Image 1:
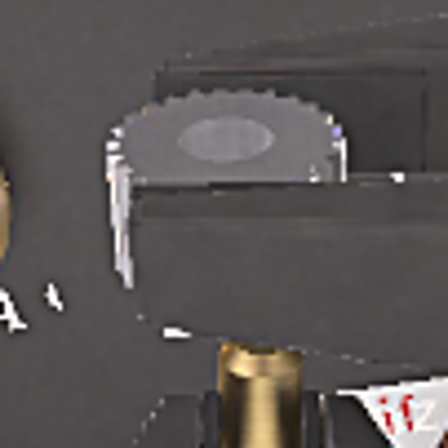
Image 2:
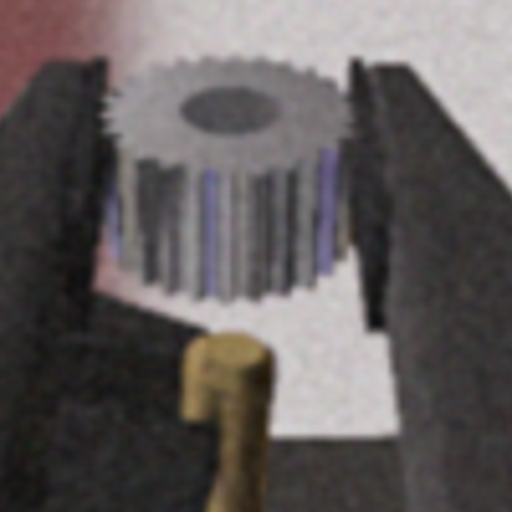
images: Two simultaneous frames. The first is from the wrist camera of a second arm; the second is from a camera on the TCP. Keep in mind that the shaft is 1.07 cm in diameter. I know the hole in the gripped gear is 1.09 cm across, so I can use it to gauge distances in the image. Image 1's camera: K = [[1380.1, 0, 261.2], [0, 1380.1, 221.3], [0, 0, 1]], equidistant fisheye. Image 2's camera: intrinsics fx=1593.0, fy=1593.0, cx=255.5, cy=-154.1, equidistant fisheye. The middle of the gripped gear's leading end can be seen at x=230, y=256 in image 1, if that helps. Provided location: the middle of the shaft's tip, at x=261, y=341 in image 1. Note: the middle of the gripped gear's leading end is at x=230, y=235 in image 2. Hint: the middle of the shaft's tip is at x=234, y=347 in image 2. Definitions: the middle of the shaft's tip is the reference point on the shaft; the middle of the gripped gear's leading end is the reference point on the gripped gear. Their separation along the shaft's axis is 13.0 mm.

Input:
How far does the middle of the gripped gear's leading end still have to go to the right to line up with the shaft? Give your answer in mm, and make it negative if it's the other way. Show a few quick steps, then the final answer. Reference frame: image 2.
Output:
Leading end at x=230, y=235, shaft at x=234, y=347
Gap along the axis ≈ 13.0 mm
Pushed straight on, it lands at x=221, y=327
Its miss has a component of 14.9 px to the left
Scale that way ≈ 8.81 px/mm
Offset = 14.9 / 8.81 = 1.7 mm
So: 1.7

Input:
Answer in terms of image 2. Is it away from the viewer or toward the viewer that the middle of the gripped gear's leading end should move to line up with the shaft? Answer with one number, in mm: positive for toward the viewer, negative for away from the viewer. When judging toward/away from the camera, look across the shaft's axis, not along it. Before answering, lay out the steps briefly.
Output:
Image 2: leading end at x=230, y=235, shaft at x=234, y=347
Image 1: leading end at x=230, y=256, shaft at x=261, y=341
Let g be the gap along the axis, d the offset away from image 2's camera, and s the offset to the right in image 2
s ≈ -1.7 mm
In image 2 it looks 12.4 mm out along the axis: 0.78 g + 0.62 d = 12.4
In image 1 it looks -3.7 mm across the axis (right is positive): -1.0 d + 0.07 s = -3.7
Solving: g = 13.1 mm, d = 3.6 mm
So: 3.6

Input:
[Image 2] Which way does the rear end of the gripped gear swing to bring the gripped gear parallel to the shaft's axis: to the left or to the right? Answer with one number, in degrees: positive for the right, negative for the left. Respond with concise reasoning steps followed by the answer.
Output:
Leading end at x=230, y=235
10 mm back along its center line: x=230, y=158
If it were straight, that would be at x=237, y=159
The difference has a component of 6.8 px to the left
At about 9.31 px/mm, that's 6.8 / 9.31 = 0.7 mm
Its rear end leans asin(0.7 / 10) = 4° that way, so its leading end points to the right
So: 4

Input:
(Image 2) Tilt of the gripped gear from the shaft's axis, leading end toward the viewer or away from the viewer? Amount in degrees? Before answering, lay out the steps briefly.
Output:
If it were straight, the gripped gear would be seen about 56° from end-on
It's seen about 57° from end-on
Its rear end leans 57 - 56 = 1° away from the viewer, so its leading end points toward the viewer
So: toward, 1°
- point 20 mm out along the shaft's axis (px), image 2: x=249, y=201
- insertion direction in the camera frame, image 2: [-0.08, 0.93, 0.35]
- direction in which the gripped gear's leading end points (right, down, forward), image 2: [-0.01, 0.94, 0.33]
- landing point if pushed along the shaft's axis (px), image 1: x=232, y=347
